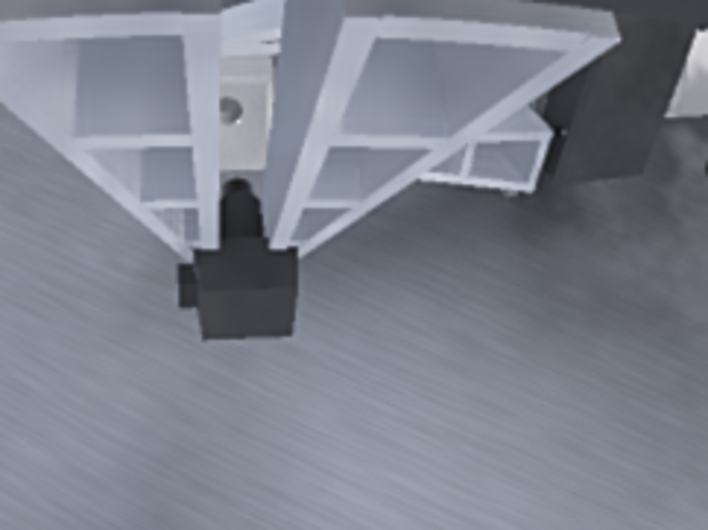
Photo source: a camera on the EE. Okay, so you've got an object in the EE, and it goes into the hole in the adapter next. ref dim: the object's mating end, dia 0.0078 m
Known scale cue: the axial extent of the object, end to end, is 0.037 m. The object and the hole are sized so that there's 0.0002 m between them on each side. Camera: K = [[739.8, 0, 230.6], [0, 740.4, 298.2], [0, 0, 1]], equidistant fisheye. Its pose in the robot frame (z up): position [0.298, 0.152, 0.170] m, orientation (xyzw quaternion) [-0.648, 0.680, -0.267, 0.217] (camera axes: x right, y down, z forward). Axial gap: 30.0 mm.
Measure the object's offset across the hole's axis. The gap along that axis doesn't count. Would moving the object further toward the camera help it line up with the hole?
Yes

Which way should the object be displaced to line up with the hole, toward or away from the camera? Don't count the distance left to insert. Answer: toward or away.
toward

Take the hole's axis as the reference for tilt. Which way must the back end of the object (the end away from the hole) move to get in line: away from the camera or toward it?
Toward it

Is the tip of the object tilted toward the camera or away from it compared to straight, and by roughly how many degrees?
Toward the camera, 2.2°

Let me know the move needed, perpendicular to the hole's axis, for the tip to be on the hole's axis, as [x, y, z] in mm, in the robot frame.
[0.1, 1.5, 2.0]

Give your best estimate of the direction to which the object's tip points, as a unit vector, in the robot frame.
[1.00, -0.01, -0.01]
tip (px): [237, 190]
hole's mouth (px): [226, 111]
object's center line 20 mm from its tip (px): [243, 253]
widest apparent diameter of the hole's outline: 32 px
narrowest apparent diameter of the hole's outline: 26 px
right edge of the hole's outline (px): [242, 110]
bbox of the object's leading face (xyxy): [220, 177, 254, 202]
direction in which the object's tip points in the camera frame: [-0.06, -0.76, 0.65]
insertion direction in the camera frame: [-0.04, -0.74, 0.68]
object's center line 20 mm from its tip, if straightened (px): [241, 250]
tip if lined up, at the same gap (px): [231, 183]
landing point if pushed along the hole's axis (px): [231, 117]
